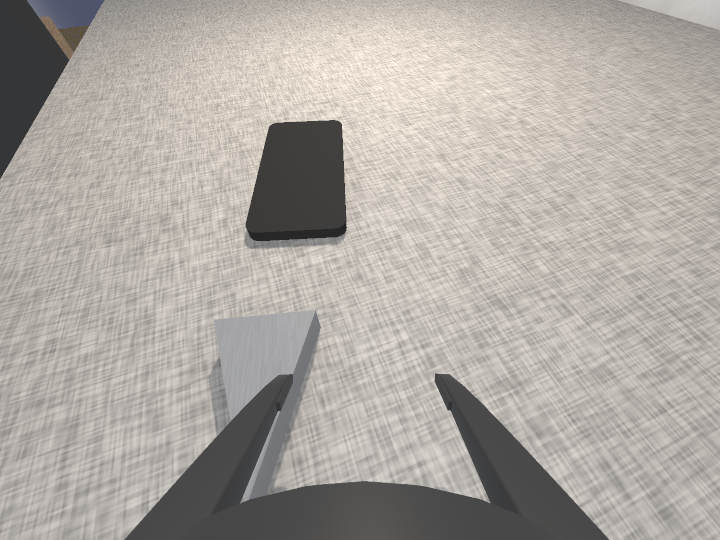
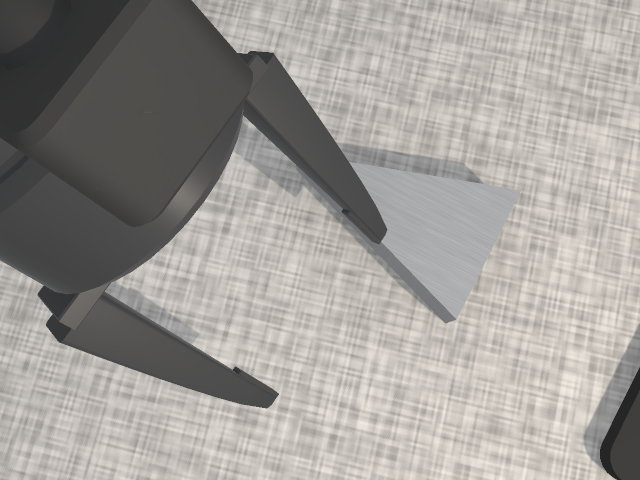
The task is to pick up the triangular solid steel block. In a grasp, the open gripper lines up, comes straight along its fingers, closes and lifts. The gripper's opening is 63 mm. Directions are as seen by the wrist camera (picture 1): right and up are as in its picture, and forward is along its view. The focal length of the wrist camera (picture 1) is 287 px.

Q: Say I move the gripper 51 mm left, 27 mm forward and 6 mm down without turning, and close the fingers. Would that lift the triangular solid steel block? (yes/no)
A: yes
